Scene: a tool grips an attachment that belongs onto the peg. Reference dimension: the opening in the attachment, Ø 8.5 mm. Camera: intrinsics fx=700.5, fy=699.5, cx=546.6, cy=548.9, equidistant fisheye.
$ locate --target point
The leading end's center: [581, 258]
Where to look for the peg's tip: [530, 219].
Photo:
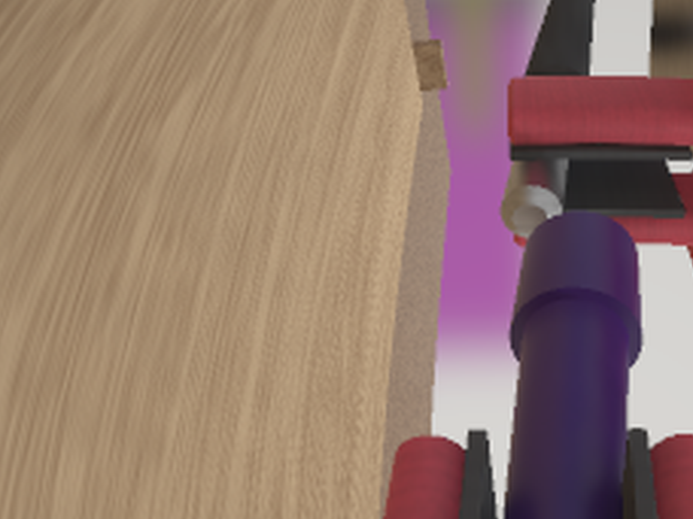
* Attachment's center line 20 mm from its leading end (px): [573, 371]
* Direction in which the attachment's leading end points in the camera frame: [0.07, -0.83, 0.55]
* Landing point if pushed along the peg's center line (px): [582, 227]
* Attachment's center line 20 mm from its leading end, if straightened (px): [573, 371]

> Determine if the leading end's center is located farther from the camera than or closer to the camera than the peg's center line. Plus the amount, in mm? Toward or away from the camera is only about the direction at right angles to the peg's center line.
0.3 mm farther

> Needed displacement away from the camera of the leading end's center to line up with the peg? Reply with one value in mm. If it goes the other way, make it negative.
-0.3
